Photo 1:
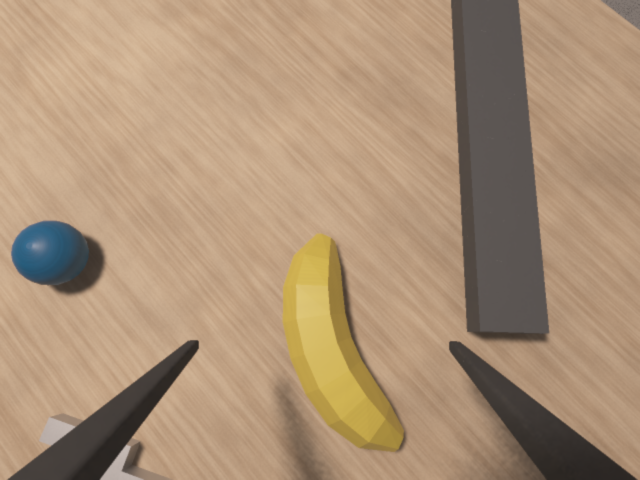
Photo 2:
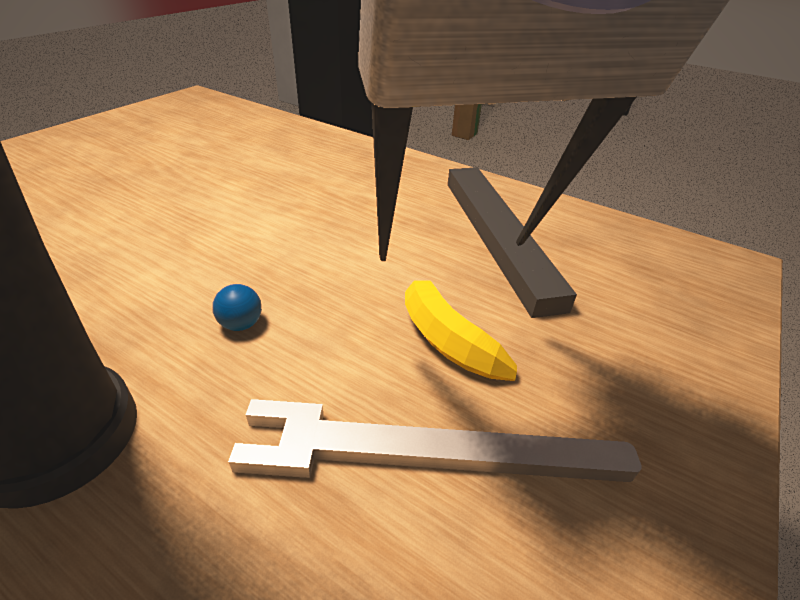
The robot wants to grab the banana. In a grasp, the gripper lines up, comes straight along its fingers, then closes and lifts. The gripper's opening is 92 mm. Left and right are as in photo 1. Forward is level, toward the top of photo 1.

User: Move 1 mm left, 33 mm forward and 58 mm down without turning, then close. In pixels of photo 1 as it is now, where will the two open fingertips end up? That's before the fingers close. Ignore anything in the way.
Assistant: (233, 277) and (410, 277)

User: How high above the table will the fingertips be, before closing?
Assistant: 24 mm

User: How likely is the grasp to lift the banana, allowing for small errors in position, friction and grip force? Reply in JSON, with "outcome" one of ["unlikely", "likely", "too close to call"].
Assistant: {"outcome": "too close to call"}
